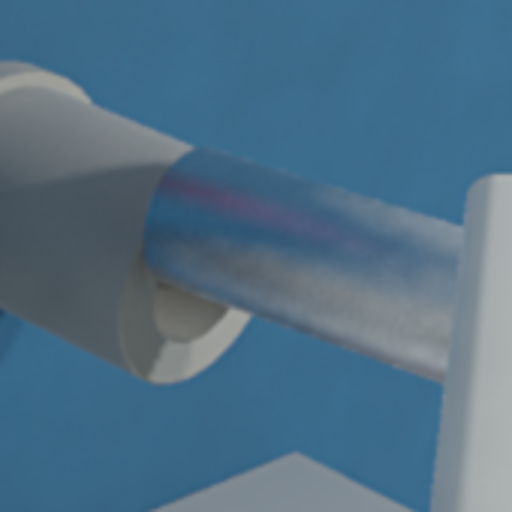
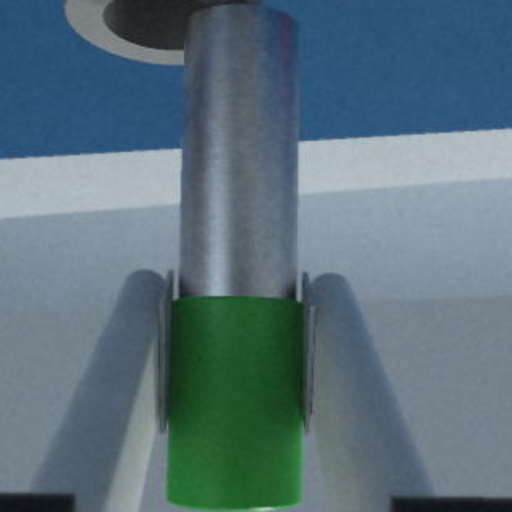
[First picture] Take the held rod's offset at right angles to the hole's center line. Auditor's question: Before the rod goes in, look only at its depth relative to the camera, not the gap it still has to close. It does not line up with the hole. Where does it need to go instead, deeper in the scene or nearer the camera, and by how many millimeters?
Deeper in the scene, 11 mm

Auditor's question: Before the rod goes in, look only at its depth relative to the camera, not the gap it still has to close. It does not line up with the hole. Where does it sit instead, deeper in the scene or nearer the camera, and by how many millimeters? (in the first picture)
Nearer the camera, 11 mm

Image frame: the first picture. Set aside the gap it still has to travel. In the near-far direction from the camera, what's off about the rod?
It's too near the camera.

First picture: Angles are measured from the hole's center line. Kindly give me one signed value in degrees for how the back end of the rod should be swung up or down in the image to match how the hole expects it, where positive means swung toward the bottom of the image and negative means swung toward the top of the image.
+5°

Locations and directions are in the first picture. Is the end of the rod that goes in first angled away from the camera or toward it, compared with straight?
toward

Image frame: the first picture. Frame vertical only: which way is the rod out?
Toward the top
